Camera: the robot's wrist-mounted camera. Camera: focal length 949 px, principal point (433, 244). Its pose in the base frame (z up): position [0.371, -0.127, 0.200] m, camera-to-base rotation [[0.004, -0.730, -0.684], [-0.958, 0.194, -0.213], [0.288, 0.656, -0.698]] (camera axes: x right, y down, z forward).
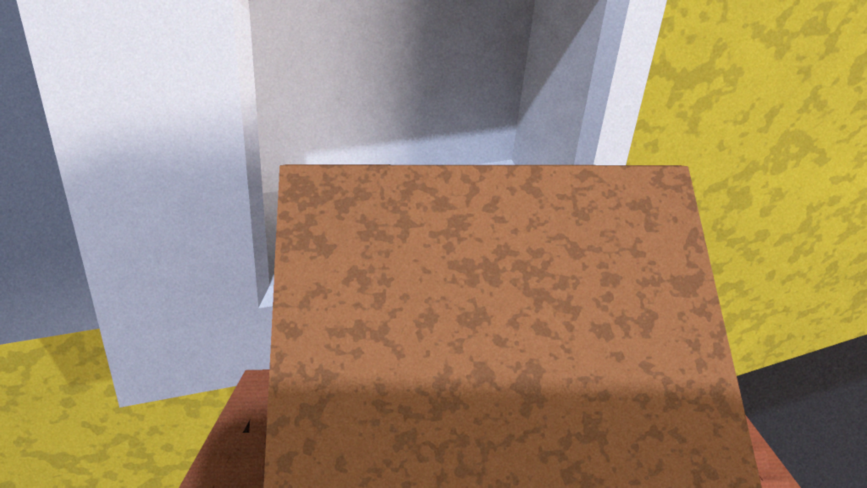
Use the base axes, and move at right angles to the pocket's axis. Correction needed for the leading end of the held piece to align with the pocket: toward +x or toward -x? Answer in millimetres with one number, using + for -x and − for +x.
-7.4

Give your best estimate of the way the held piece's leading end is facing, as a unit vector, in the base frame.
[0.26, -0.23, -0.94]

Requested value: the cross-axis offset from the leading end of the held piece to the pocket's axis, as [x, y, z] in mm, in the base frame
[7.4, 0.1, 0.0]

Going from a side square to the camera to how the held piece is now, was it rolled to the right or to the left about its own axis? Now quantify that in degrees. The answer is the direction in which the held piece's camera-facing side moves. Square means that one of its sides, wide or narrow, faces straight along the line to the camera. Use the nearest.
right, 8 degrees

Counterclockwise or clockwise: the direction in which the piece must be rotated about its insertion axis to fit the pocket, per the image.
clockwise

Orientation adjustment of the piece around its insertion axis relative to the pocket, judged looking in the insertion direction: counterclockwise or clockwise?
clockwise

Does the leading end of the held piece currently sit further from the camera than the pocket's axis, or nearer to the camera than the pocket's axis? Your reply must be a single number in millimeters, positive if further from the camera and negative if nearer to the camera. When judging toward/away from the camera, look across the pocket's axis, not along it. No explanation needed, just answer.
7.0

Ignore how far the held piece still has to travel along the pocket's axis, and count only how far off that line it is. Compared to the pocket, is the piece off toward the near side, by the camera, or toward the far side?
Toward the far side, 7.0 mm.

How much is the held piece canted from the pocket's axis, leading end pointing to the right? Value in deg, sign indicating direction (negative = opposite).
18

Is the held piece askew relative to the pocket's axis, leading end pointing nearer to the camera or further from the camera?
nearer

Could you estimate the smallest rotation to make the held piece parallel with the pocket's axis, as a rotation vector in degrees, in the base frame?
[14, 15, 0]

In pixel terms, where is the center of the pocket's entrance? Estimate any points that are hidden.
(433, 148)

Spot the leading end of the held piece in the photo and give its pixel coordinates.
(467, 265)

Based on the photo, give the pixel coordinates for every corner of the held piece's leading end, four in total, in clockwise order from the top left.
(286, 164), (680, 165), (597, 337), (306, 341)

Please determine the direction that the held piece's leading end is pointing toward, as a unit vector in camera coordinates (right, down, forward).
[-0.05, -0.85, 0.52]

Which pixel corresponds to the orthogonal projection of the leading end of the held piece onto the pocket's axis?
(468, 221)

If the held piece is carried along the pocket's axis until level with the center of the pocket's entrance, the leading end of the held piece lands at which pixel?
(433, 192)
